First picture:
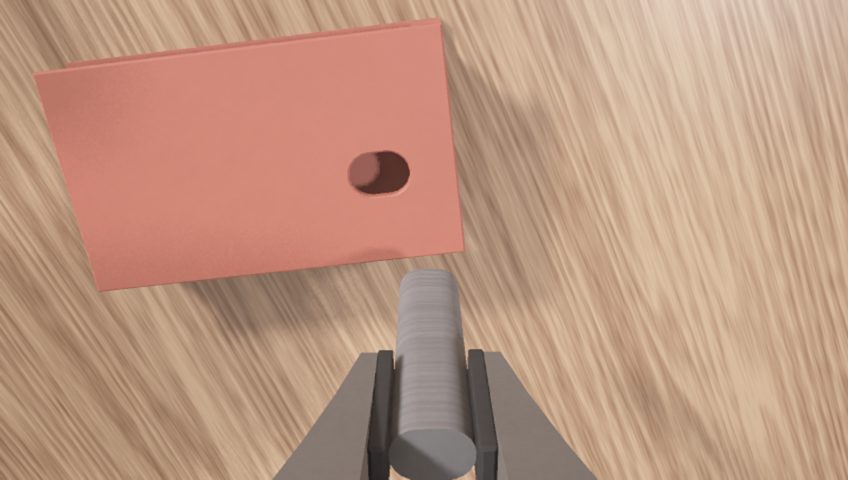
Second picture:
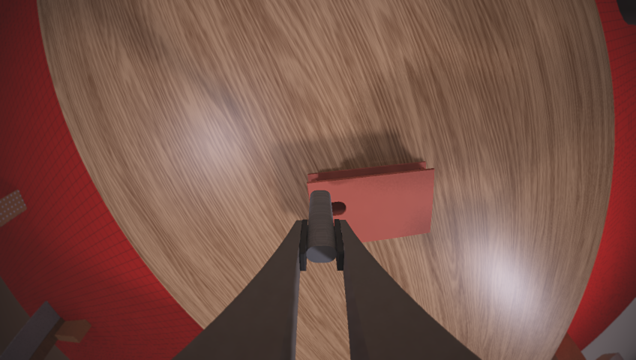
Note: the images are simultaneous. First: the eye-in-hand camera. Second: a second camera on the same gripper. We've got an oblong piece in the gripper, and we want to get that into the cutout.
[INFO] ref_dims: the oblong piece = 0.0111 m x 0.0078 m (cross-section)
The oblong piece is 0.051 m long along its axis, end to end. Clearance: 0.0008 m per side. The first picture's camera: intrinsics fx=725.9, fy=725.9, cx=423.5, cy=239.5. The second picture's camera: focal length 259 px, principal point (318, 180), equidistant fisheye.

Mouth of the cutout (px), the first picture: (379, 174)
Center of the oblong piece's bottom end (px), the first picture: (429, 287)
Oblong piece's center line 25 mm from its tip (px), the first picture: (430, 353)
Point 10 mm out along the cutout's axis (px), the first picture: (376, 188)
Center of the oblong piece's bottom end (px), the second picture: (320, 196)
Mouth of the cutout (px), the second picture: (336, 208)
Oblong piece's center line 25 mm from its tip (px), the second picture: (320, 219)
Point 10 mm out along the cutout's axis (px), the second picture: (337, 216)
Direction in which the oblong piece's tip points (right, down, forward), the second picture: [0.00, -0.35, 0.93]
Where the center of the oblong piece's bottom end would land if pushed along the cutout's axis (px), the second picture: (320, 183)
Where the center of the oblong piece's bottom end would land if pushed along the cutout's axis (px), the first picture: (428, 250)
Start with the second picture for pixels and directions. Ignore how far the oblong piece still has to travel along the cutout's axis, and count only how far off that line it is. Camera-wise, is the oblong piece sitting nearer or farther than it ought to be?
nearer
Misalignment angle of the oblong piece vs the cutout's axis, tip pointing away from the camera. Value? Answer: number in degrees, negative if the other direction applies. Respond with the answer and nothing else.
0
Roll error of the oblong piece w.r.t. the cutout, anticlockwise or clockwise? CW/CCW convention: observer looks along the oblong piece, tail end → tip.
Clockwise
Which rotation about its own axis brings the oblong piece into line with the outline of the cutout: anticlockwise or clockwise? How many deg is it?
6° anticlockwise
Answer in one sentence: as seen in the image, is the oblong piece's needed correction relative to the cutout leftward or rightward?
Its needed correction is rightward.
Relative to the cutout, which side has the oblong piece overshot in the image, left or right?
Left
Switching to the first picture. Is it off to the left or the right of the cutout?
right
